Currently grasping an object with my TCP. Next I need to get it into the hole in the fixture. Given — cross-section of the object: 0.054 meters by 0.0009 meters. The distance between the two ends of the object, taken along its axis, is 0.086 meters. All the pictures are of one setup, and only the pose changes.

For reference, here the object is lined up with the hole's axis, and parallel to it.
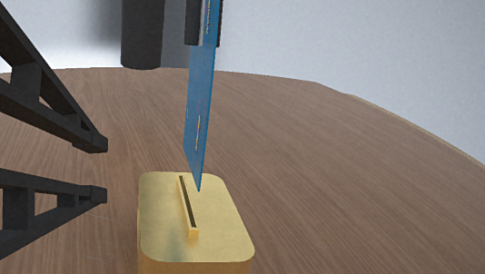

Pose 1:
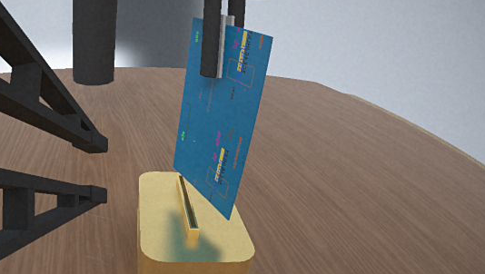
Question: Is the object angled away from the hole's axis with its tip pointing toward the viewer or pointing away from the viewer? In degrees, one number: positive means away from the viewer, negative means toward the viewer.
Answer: 3.6
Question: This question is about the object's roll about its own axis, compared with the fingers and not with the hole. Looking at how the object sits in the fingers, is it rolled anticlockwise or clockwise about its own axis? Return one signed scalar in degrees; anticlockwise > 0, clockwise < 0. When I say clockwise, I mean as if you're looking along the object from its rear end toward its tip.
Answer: 12.1
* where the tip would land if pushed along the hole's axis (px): (197, 200)
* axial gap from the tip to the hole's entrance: 6 mm

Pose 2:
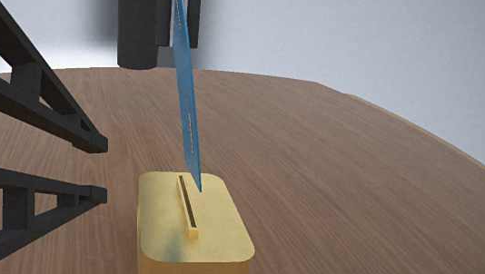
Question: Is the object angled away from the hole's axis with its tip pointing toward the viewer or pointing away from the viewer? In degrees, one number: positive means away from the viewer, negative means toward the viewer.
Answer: -8.7
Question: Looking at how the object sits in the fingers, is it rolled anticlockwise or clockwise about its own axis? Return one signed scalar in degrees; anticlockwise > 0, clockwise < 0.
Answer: -0.8
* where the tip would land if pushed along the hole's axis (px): (188, 207)
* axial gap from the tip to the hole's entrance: 19 mm

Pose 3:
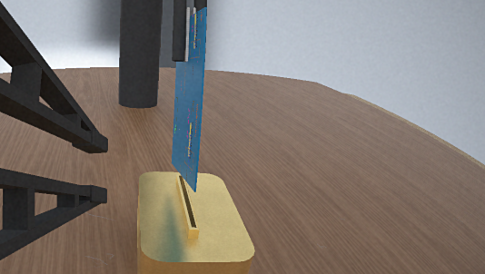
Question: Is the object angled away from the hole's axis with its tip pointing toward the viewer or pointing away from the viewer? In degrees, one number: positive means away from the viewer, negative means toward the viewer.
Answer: -9.2
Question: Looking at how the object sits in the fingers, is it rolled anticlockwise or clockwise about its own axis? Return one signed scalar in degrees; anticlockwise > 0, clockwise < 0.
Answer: 5.6
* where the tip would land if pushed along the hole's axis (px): (180, 190)
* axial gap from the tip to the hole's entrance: 9 mm

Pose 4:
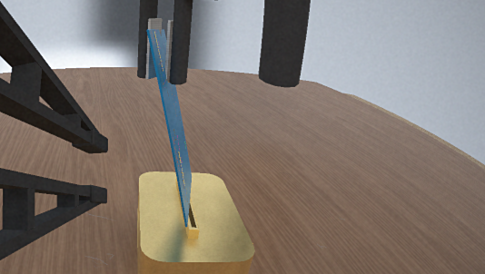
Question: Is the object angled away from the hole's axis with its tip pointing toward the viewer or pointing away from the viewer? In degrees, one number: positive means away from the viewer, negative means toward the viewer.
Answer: -0.6
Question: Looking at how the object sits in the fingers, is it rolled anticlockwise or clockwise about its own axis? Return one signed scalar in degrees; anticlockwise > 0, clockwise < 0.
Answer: 25.5
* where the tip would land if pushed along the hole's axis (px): (188, 204)
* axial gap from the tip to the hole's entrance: 3 mm

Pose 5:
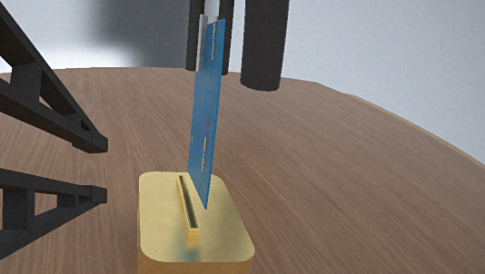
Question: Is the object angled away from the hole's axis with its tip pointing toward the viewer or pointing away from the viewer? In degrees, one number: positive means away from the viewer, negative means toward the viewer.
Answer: -5.8
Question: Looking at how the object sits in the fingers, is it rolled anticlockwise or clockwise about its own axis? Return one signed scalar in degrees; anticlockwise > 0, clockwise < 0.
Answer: 28.4
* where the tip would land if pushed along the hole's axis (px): (194, 196)
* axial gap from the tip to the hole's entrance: 6 mm

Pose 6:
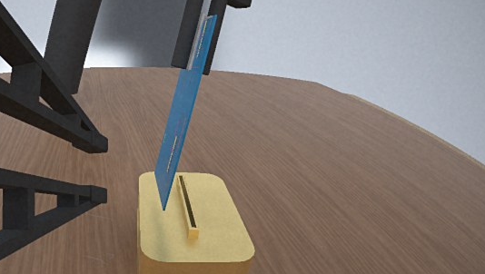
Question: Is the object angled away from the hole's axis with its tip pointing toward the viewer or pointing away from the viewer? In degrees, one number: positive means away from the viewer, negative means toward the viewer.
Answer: -9.3
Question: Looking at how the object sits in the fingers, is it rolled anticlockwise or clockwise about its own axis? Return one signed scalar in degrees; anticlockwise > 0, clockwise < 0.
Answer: -16.6
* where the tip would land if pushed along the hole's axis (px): (157, 202)
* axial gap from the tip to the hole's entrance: 8 mm

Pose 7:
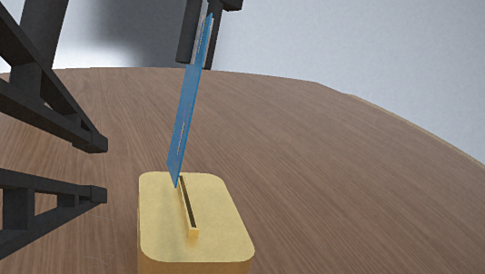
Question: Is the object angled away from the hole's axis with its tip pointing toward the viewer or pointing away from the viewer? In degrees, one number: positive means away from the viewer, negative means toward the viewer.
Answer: -12.8
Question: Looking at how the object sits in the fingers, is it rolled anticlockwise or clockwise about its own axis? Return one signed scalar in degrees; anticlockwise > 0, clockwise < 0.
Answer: -28.2
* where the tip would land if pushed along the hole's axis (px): (169, 186)
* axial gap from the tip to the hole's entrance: 8 mm
